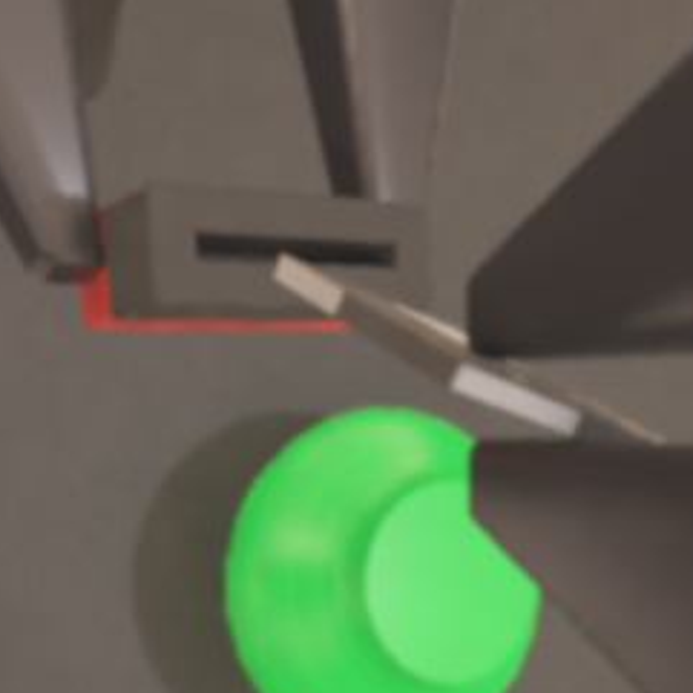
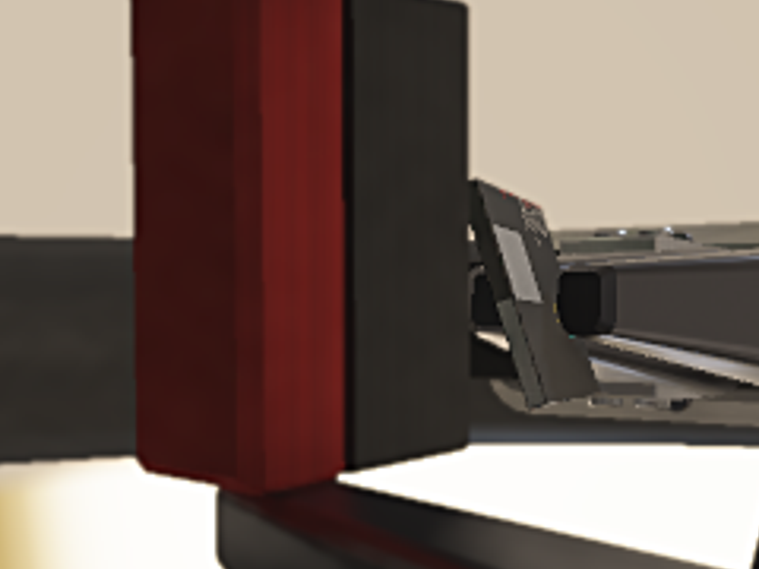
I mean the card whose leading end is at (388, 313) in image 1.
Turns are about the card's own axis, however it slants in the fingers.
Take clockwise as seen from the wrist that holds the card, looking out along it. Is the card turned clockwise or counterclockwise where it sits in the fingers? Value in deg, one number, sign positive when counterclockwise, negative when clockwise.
-18.3
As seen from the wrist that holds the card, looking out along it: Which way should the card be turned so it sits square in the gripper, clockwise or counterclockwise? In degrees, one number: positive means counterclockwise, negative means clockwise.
18.3
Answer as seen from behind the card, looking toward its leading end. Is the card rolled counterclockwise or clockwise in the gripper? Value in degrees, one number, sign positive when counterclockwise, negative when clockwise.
-18.3
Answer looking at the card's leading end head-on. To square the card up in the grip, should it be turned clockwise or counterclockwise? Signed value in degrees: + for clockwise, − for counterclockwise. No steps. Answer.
18.3
